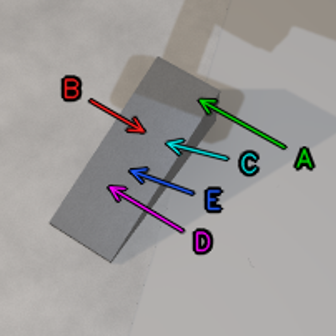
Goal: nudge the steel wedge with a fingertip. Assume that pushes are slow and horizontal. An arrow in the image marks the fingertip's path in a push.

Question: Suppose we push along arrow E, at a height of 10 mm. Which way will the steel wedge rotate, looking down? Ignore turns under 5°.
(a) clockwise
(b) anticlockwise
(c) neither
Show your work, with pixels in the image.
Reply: The push goes from (192, 193) to (131, 171).
In the image, it goes mostly left.
The center of mass is at (150, 142).
The push's line passes below the center of mass.
Pushing left, below the center of mass, turns it clockwise.
Answer: a
